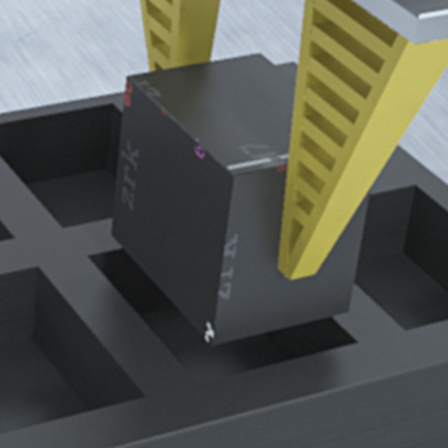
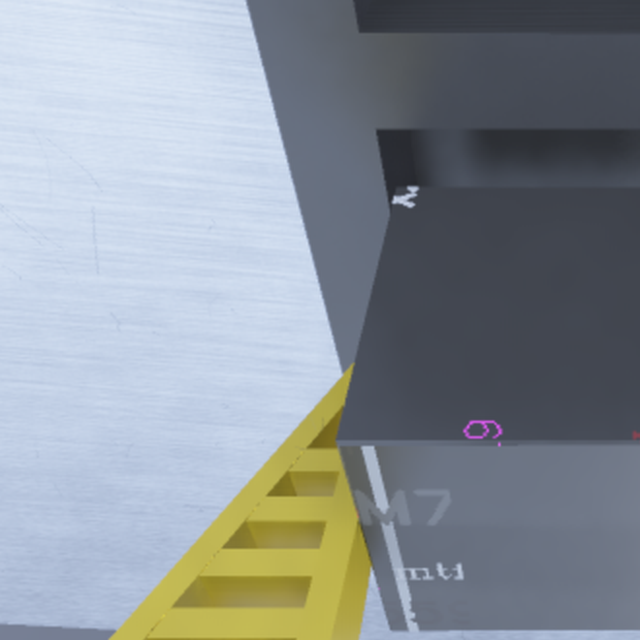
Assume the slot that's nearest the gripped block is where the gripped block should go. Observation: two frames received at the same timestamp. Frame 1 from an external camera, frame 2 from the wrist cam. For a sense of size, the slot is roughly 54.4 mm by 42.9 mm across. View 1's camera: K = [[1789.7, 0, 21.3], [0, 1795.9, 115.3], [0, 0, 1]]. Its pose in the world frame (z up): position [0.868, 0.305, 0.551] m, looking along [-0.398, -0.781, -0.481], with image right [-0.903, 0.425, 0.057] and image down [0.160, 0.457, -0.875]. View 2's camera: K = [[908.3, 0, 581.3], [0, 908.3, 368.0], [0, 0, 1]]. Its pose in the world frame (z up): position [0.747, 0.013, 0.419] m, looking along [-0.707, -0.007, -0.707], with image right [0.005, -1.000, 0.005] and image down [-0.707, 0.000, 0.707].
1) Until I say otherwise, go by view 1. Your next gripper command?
It's lined up and straight, so guide it straight in.
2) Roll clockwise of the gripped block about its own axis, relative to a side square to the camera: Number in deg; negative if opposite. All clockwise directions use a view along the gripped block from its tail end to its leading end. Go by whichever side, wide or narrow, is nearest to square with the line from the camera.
-35
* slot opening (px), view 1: (218, 297)
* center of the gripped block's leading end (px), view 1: (226, 273)
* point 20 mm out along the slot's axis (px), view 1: (228, 226)
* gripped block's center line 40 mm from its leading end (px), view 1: (246, 125)
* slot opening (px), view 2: (580, 257)
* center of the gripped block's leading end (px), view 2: (580, 292)
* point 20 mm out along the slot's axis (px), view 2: (580, 349)
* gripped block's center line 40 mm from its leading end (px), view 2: (582, 519)
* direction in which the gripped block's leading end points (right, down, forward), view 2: [-0.01, -0.71, 0.71]
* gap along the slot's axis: 6.6 mm
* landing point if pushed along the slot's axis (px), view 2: (579, 263)
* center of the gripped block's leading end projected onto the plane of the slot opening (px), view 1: (223, 296)
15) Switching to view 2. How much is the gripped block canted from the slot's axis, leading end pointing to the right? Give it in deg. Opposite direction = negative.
0
